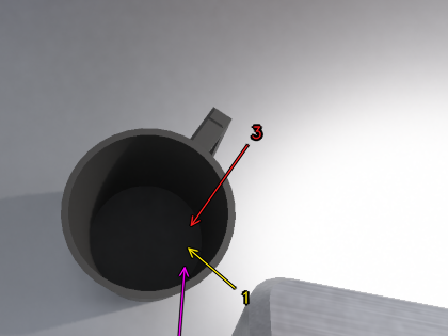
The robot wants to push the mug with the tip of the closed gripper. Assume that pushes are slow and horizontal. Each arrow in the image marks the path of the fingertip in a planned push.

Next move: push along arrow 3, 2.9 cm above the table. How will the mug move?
It slides, and turns clockwise by about 20° (seen from above).
